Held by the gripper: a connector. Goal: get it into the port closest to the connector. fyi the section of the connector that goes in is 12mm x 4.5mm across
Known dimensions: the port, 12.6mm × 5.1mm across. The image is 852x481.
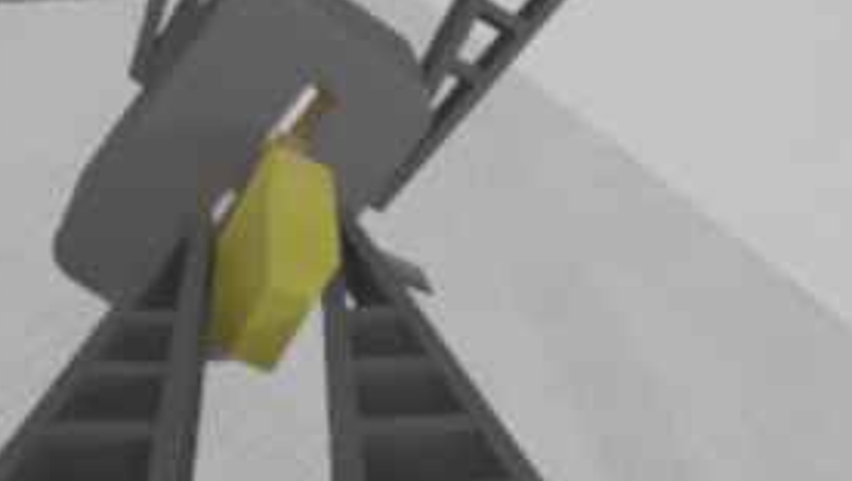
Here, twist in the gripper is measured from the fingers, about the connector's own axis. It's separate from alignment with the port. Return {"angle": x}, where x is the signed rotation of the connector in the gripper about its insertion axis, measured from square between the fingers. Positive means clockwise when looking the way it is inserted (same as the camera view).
{"angle": 28}

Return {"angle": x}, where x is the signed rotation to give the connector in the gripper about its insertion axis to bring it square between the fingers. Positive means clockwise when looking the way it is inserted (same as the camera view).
{"angle": -28}

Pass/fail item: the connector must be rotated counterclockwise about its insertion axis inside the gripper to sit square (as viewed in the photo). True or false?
True

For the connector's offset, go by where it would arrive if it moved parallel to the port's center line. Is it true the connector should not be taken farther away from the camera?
Yes

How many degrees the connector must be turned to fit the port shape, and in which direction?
9° clockwise

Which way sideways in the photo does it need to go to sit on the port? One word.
right

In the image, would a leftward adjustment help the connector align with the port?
No

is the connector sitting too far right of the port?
no
